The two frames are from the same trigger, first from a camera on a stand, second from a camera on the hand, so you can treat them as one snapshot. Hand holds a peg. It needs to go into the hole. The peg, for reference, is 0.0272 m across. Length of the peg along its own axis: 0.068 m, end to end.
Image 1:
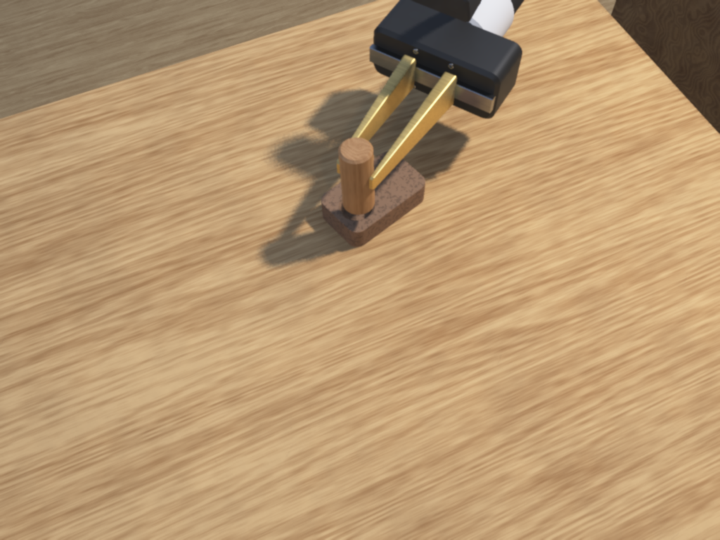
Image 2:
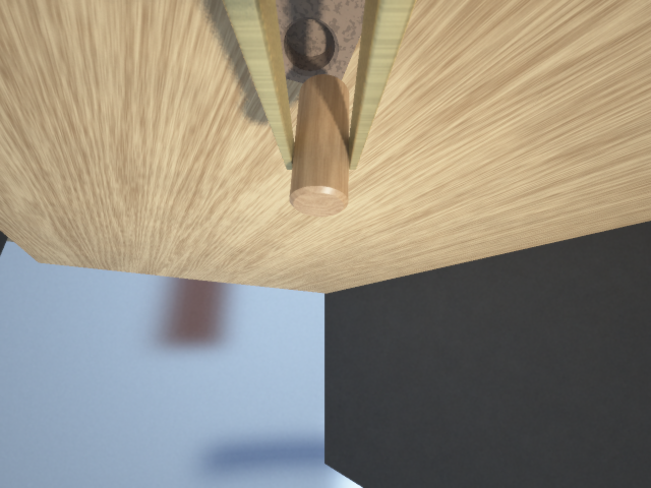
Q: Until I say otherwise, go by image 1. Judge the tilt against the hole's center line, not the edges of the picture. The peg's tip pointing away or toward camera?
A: toward
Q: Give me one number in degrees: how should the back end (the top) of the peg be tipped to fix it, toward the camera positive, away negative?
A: +2.1°
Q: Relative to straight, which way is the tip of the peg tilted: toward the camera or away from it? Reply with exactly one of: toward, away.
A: toward
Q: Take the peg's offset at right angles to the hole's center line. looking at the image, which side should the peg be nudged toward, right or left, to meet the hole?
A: left
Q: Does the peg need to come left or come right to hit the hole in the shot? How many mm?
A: Left, 1.9 mm
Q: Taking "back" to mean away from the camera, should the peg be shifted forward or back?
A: back
